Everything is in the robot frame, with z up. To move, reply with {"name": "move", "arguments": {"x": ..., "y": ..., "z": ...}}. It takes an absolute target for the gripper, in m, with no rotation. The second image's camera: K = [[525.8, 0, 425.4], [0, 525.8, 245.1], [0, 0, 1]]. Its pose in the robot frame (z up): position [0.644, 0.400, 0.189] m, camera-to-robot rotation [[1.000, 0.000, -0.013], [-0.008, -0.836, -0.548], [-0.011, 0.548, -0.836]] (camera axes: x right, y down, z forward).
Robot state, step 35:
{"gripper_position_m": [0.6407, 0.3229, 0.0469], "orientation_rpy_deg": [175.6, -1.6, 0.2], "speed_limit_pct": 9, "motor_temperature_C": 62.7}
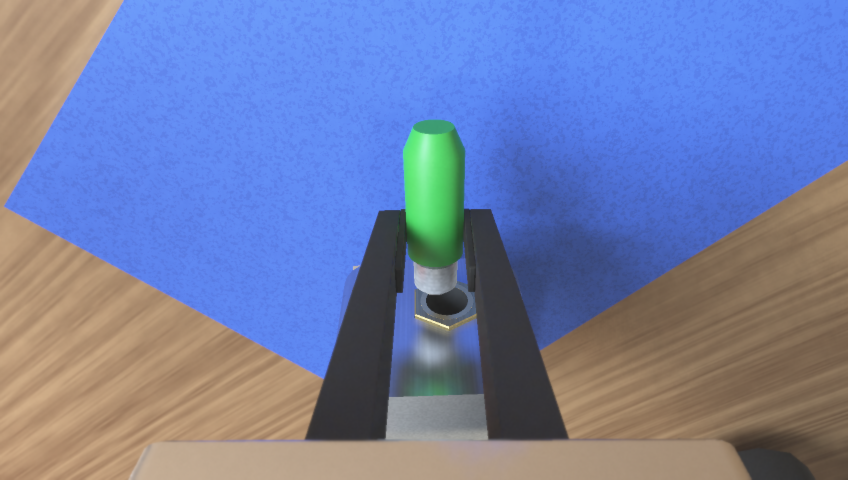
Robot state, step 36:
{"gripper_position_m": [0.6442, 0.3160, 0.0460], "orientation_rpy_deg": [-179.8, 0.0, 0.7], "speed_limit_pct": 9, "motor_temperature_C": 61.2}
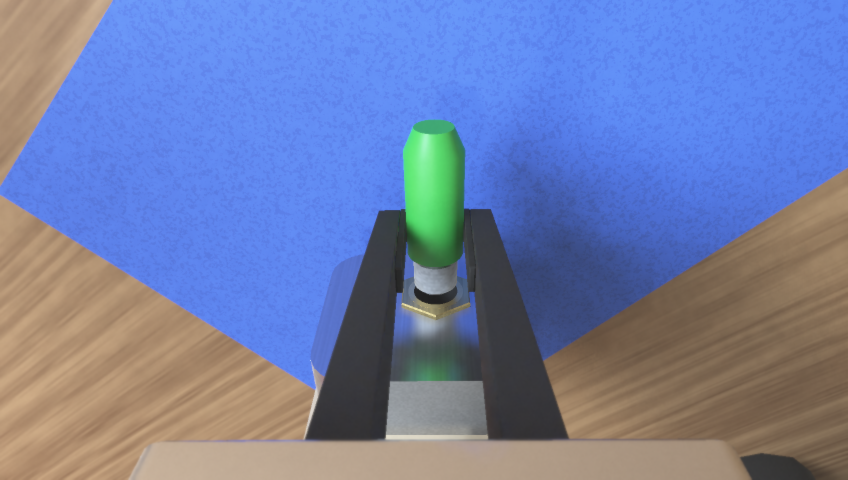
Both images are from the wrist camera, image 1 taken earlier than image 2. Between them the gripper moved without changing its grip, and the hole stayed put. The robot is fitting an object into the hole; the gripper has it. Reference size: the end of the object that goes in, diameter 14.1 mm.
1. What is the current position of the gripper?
[0.6442, 0.3160, 0.0460]
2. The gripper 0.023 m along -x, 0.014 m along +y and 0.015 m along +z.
{"name": "move", "arguments": {"x": 0.6212, "y": 0.3300, "z": 0.0610}}
